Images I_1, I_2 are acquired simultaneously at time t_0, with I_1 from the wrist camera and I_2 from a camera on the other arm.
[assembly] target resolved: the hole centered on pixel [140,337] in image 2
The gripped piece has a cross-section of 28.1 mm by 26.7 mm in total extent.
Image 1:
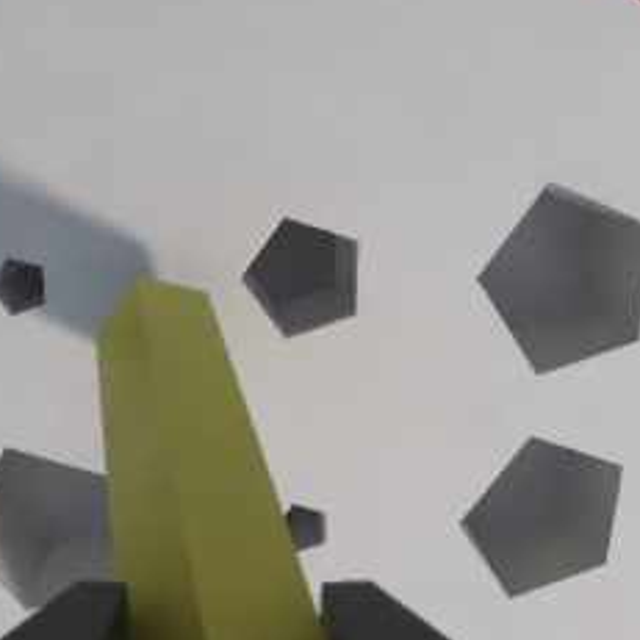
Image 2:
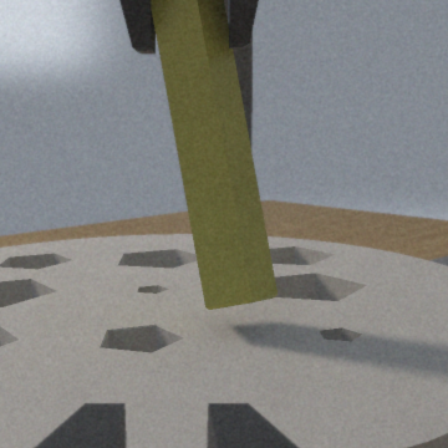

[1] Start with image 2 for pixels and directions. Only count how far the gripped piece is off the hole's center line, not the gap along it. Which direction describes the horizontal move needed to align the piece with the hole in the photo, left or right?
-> Left
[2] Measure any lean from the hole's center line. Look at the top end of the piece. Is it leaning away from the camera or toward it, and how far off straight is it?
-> Away from the camera, 15.4 degrees
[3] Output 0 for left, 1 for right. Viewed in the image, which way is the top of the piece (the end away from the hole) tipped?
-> 0
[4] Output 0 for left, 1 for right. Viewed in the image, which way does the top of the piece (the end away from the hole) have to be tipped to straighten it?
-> 1
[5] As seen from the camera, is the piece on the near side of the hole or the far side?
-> far
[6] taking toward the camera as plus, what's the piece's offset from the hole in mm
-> -8.8 mm
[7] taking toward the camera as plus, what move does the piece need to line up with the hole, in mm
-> +8.8 mm
